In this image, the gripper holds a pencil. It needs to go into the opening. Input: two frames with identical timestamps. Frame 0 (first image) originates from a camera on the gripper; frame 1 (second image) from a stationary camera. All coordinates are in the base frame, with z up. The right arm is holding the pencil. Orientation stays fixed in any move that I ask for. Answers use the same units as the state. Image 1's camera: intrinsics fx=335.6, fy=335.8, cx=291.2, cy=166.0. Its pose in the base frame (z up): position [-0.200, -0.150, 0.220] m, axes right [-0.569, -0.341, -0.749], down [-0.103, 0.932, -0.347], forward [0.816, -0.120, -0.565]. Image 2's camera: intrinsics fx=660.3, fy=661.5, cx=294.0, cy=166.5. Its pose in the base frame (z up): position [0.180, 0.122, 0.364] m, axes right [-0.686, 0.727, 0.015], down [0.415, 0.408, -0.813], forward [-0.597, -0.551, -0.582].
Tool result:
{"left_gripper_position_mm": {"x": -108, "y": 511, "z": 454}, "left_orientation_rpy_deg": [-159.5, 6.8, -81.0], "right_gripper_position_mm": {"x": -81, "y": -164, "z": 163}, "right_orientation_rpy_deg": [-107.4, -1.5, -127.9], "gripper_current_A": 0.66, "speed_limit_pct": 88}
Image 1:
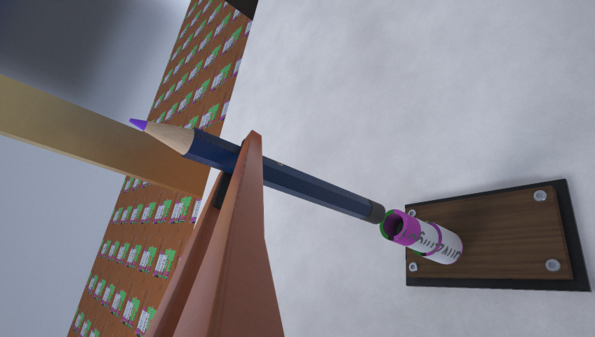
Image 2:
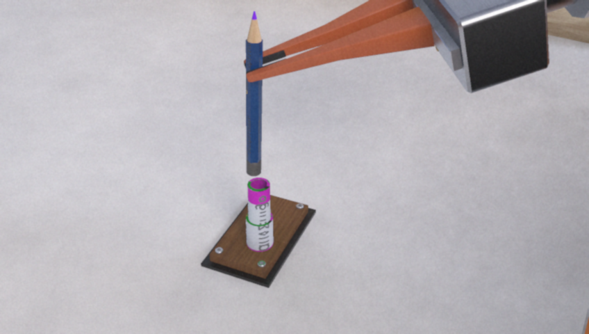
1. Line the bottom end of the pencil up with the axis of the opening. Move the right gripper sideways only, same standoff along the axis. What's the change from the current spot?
{"x": -3, "y": 2, "z": 0}
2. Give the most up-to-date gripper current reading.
0.66 A
